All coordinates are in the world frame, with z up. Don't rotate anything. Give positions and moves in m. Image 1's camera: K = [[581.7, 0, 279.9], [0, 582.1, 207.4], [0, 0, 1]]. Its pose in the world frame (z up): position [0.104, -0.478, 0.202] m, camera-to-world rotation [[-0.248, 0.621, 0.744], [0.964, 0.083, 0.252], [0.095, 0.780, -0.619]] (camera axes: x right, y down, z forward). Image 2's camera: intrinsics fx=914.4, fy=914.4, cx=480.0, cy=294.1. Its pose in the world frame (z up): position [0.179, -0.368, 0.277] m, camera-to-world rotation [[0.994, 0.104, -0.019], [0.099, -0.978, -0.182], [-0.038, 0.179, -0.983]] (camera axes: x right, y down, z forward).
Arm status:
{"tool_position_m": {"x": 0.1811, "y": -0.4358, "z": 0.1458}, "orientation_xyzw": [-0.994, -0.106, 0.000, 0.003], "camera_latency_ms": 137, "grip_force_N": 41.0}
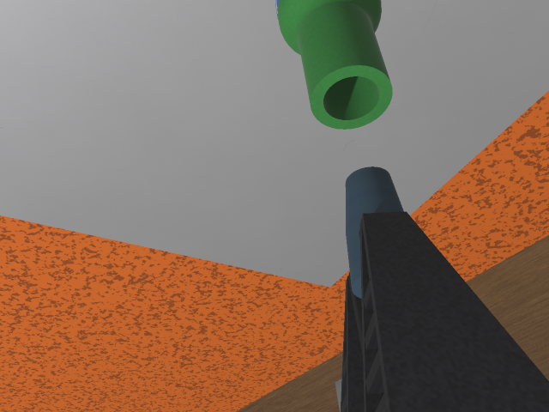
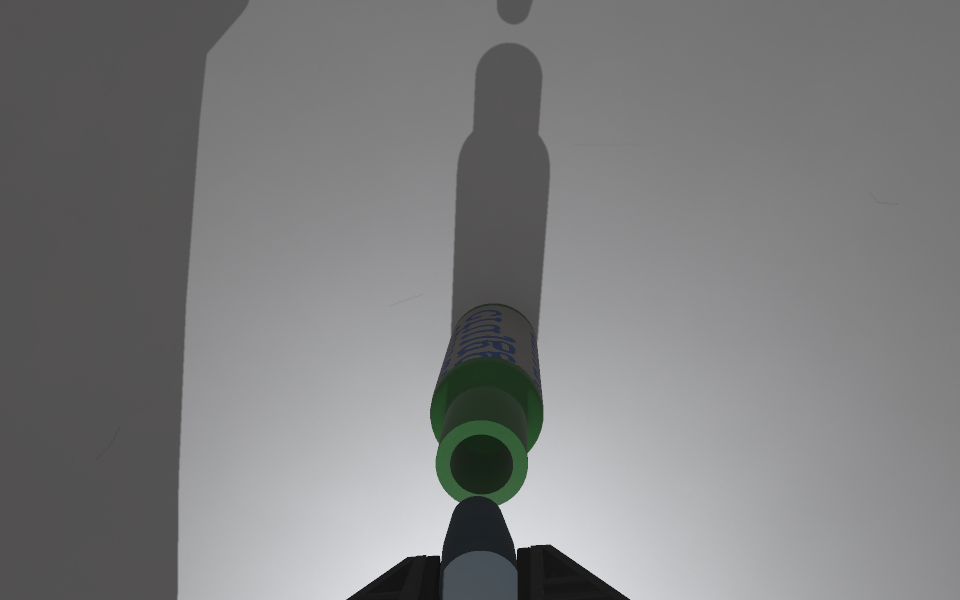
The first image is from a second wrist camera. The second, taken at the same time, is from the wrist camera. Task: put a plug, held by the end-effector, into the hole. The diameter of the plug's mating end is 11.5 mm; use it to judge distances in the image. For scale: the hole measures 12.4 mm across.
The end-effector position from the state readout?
{"x": 0.1811, "y": -0.4358, "z": 0.1458}
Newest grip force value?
41.0 N
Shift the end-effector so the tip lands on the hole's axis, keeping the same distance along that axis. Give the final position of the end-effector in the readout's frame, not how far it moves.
{"x": 0.1809, "y": -0.4350, "z": 0.1458}
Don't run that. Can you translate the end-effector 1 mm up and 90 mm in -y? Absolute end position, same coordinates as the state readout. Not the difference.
{"x": 0.1811, "y": -0.5258, "z": 0.1468}
